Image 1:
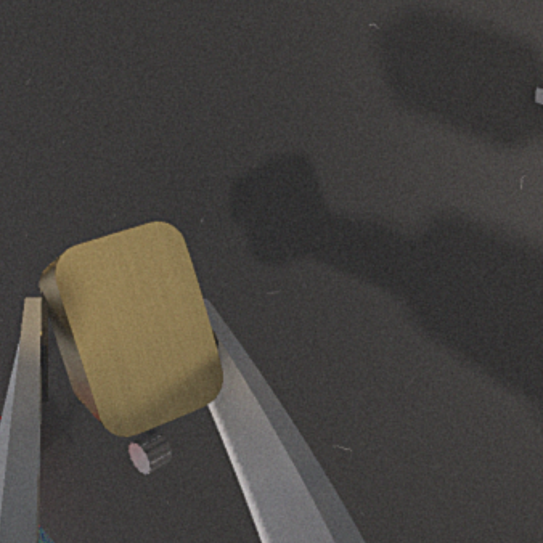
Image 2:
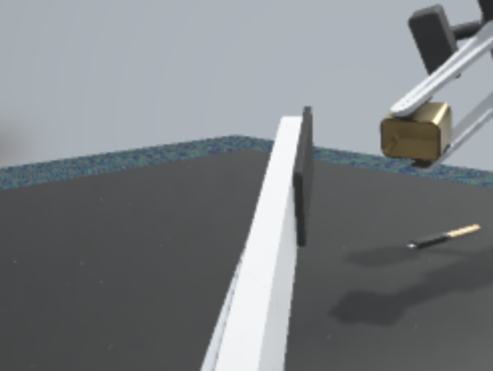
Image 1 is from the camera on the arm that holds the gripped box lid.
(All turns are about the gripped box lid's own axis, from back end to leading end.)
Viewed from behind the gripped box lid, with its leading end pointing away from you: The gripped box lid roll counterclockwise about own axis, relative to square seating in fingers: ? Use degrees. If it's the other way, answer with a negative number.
18
